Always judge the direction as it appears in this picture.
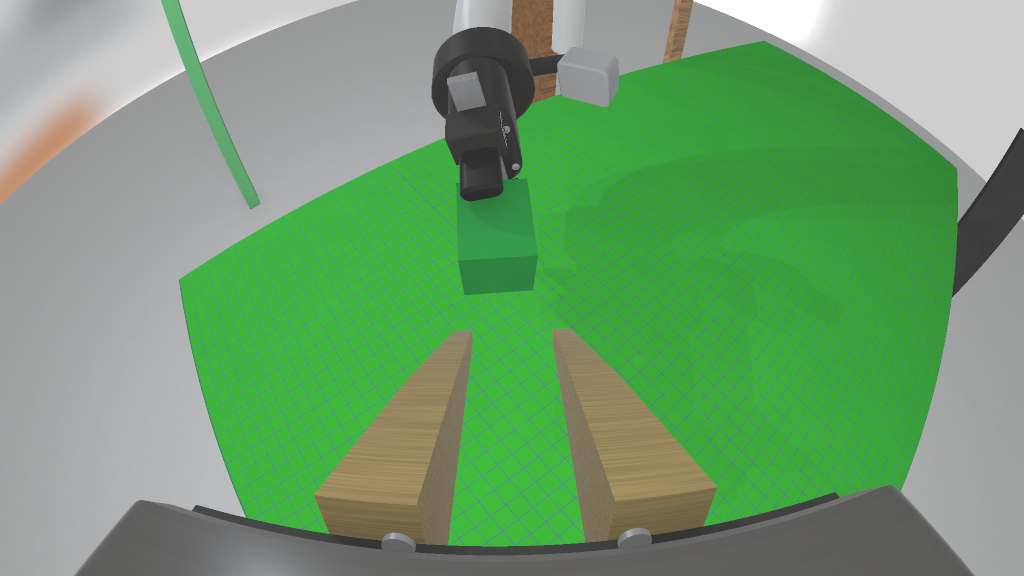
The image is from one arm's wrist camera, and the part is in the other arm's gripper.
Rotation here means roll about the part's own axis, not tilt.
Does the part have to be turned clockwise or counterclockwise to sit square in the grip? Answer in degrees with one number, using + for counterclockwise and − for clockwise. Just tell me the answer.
11.2

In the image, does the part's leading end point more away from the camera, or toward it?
toward

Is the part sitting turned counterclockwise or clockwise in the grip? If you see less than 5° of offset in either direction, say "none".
clockwise
